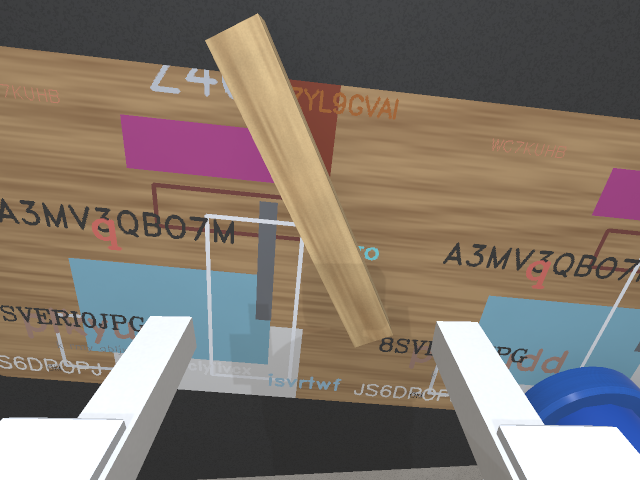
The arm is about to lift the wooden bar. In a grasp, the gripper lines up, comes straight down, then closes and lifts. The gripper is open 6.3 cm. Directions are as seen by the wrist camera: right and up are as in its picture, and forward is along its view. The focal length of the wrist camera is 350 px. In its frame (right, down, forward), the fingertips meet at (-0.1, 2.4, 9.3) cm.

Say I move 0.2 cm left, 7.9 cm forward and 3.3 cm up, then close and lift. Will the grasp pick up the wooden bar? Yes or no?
No
